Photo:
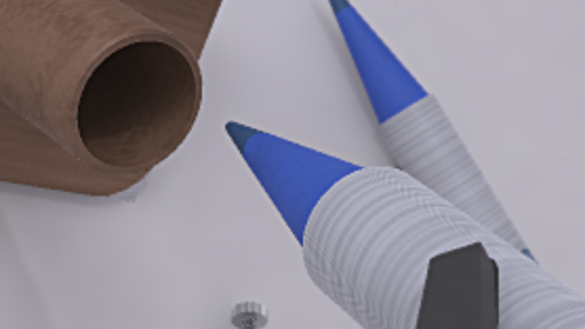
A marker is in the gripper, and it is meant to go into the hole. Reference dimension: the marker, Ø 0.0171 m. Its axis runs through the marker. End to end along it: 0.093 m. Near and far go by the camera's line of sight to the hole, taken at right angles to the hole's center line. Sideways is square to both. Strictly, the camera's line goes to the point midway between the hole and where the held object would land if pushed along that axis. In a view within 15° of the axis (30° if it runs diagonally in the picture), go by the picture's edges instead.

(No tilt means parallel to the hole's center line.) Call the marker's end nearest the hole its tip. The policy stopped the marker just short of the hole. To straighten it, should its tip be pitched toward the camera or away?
Its tip should be pitched toward the camera.
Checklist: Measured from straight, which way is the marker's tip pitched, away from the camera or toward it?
The tip is pitched 13° away from the camera.
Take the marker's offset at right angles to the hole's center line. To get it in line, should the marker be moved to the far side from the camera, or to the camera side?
To the camera side, 13.7 mm.
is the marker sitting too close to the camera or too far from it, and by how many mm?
too far from the camera, 13.7 mm
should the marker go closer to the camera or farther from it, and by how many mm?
closer to the camera, 13.7 mm
